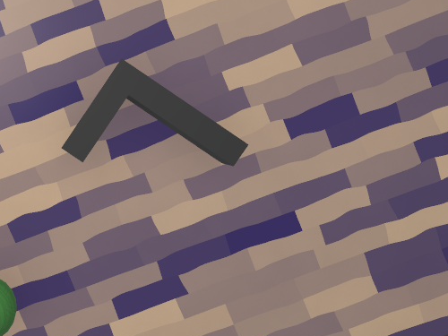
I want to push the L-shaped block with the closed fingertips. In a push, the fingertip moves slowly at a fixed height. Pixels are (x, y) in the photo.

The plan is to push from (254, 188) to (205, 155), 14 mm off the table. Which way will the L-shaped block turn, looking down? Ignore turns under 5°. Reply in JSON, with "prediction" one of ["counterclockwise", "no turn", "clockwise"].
{"prediction": "no turn"}
